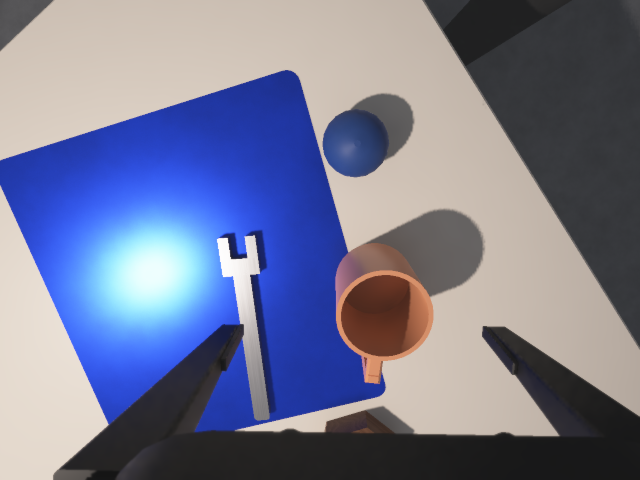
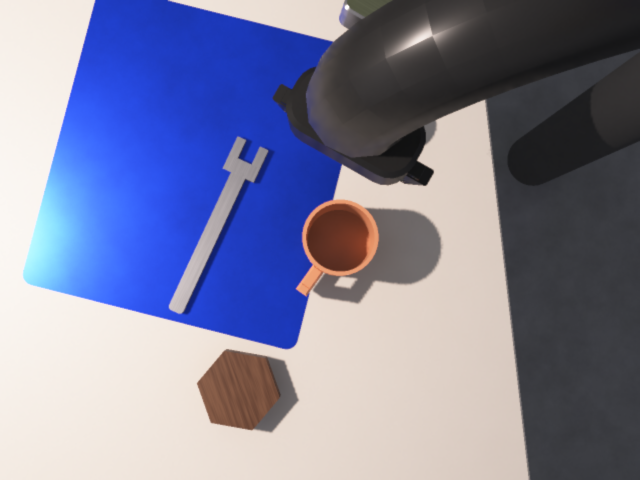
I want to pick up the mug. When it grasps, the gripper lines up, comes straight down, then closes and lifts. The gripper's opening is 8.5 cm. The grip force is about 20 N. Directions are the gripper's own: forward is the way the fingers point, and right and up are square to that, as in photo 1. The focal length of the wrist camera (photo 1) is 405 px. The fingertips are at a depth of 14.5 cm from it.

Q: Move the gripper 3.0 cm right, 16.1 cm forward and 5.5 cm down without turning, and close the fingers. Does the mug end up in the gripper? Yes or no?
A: Yes
